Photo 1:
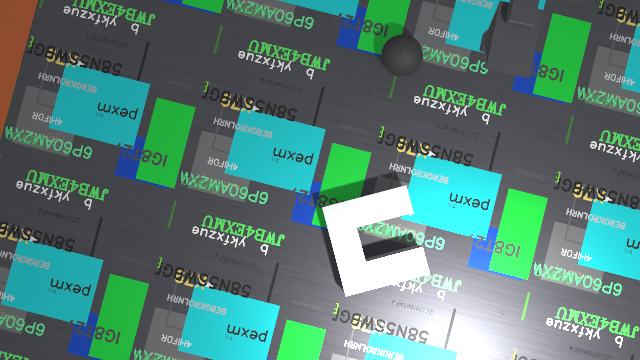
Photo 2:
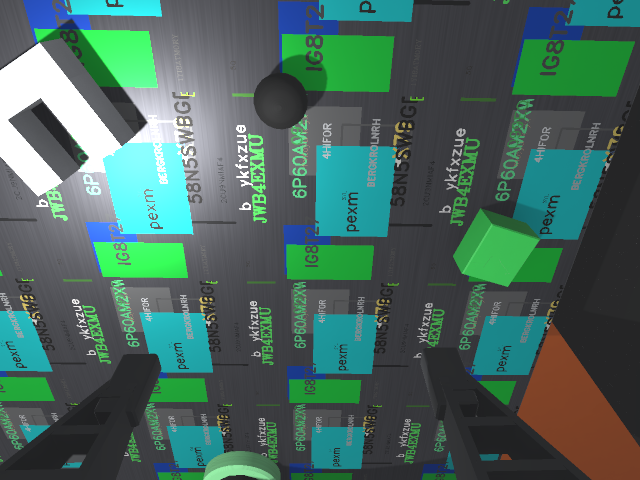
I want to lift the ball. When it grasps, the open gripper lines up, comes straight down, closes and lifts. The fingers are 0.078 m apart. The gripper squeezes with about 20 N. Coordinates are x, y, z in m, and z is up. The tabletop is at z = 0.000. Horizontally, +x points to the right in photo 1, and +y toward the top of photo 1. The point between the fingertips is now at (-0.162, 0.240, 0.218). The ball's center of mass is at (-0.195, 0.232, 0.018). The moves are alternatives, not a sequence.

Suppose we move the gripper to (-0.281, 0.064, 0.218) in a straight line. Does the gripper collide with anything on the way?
No.

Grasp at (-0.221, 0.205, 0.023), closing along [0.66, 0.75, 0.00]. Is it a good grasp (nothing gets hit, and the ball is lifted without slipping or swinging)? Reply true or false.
false

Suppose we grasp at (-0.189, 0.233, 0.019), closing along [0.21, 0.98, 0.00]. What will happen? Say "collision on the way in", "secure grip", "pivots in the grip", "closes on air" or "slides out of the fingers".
secure grip

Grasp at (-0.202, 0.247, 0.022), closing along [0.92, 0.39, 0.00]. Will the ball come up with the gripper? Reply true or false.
false

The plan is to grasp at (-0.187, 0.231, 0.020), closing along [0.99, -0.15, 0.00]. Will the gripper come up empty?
No.
